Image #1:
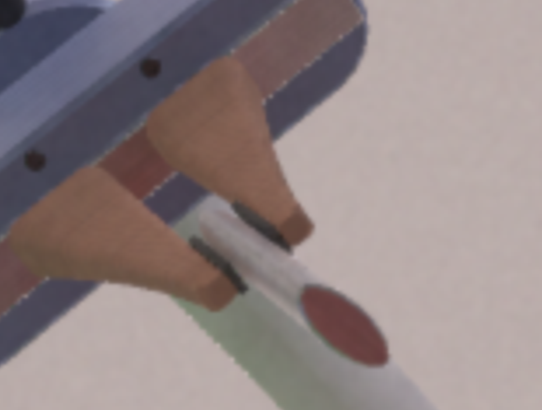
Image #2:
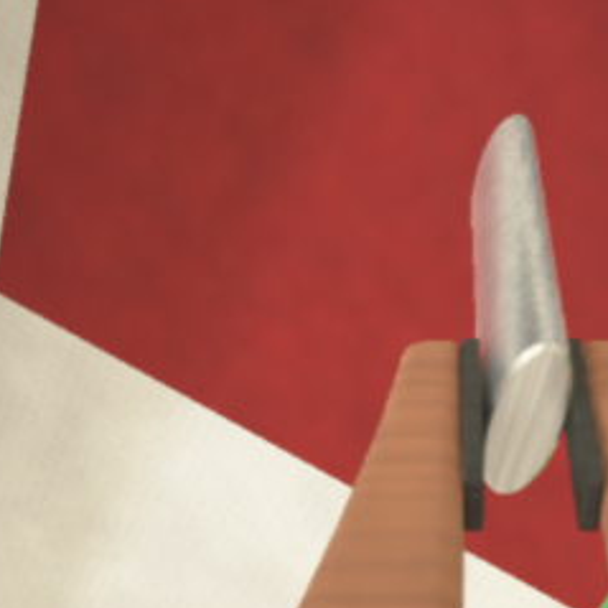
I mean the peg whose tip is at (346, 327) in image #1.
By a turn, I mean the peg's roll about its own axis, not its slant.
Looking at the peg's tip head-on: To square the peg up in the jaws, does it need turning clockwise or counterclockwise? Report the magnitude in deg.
Clockwise, 11.3°

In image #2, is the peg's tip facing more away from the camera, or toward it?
Away

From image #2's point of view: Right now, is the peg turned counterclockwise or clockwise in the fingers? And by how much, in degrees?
Clockwise, 11.3°

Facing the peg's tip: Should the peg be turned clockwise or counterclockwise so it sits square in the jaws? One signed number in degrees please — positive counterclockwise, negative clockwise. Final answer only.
-11.3

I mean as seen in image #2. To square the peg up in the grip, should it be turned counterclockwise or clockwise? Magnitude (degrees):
Counterclockwise, 11.3°
